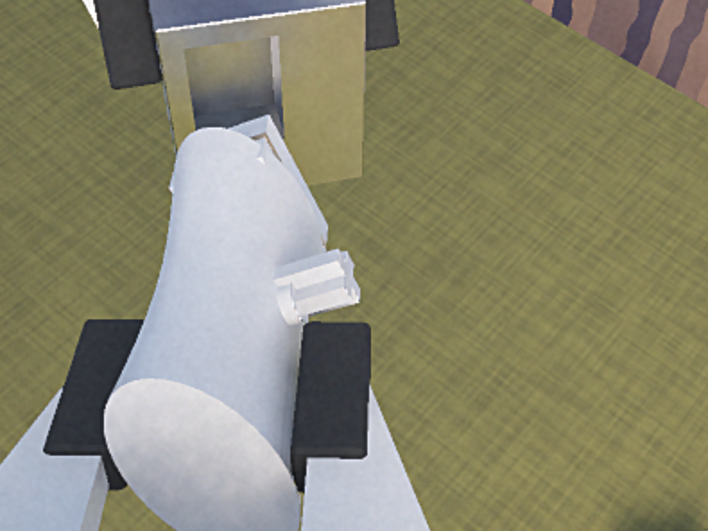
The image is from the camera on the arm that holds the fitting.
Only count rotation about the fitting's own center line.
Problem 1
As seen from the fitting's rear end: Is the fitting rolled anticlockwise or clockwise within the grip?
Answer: Anticlockwise
